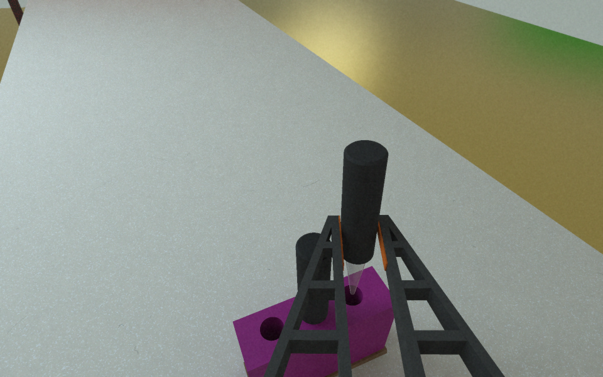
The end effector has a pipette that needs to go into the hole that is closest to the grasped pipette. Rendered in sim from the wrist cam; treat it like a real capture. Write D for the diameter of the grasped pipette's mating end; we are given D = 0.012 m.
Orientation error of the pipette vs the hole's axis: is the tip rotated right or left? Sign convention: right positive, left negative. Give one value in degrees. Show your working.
Tip at (352, 292)
50 mm back along its center line: (358, 231)
If it were straight, that would be at (361, 234)
The difference has a component of 3.6 px left
At about 2.23 px/mm, that's 3.6 / 2.23 = 1.6 mm
Its tail end leans asin(1.6 / 50) = 2° that way, so its tip points right
Answer: 2
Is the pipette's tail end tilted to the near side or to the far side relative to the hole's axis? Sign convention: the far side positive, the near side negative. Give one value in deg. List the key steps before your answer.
Tip at (352, 292)
50 mm back along its center line: (358, 231)
If it were straight, that would be at (361, 234)
The difference has a component of 2.1 px to the far side
At about 1.66 px/mm, that's 2.1 / 1.66 = 1.3 mm
Its tail end leans asin(1.3 / 50) = 1° that way, so its tip points to the near side
Answer: 1
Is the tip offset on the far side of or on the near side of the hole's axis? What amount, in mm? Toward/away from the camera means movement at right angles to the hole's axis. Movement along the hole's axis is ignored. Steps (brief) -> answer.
Tip at (352, 292), hole at (351, 295)
Gap along the axis ≈ 10.4 mm
Pushed straight in, it lands at (350, 302)
Its miss has a component of 7.2 px to the near side
Scale that way ≈ 1.55 px/mm
Offset = 7.2 / 1.55 = 4.6 mm
Answer: near side, 4.6 mm
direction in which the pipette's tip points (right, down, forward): [0.04, 0.76, 0.65]
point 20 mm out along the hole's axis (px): (354, 275)
